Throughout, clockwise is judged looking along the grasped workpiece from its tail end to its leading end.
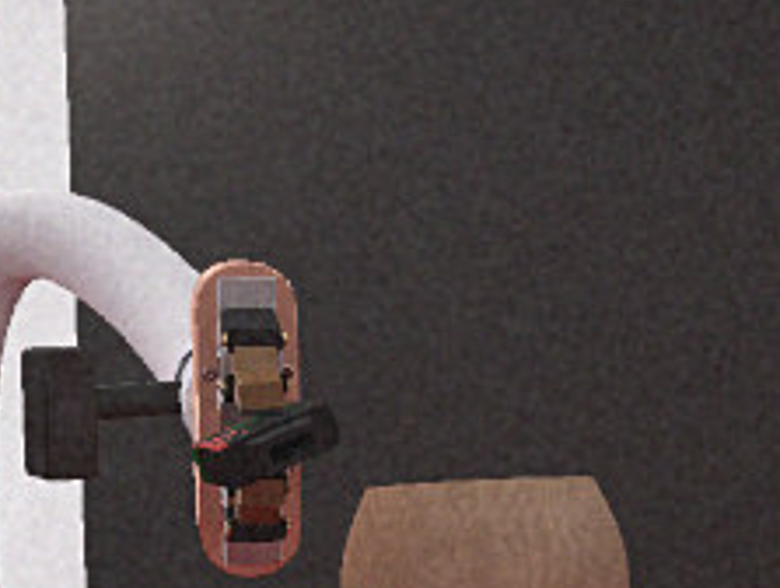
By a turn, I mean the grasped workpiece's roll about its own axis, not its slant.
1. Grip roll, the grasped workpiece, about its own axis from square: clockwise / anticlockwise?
clockwise

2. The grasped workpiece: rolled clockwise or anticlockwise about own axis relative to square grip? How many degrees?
19° clockwise
